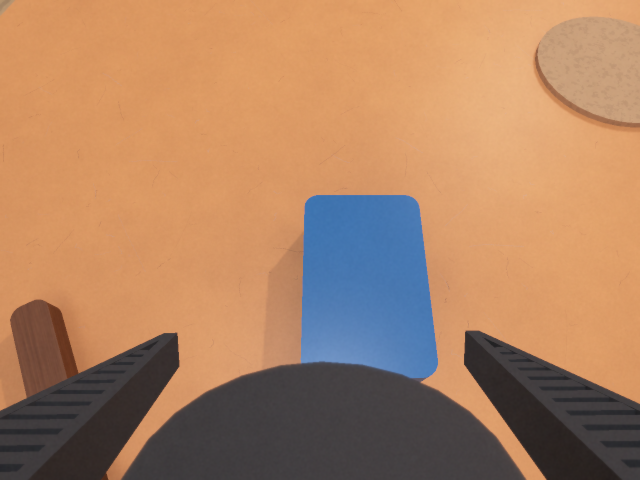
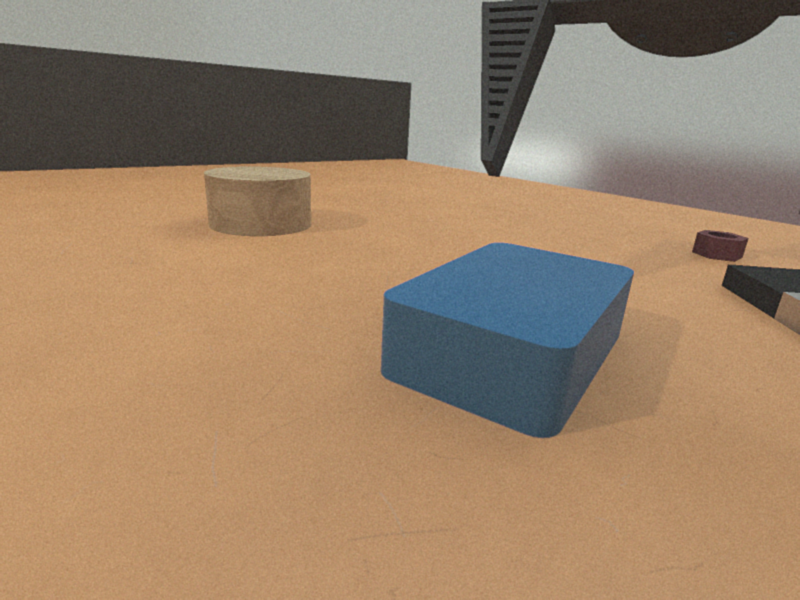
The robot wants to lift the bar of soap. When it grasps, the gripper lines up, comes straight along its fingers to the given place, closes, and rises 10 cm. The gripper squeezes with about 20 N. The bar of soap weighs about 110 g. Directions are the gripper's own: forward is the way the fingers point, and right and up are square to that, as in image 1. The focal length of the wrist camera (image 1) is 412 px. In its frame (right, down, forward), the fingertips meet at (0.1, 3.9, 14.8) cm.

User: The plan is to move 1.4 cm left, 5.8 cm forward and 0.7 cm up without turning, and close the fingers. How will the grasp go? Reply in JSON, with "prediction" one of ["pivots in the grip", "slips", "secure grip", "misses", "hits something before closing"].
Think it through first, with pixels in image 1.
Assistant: Open fingertips: (189, 289) and (397, 287)
Their height above the table: 1.4 cm
Way in: a finger hits the bar of soap at (412, 312).
Answer: {"prediction": "hits something before closing"}
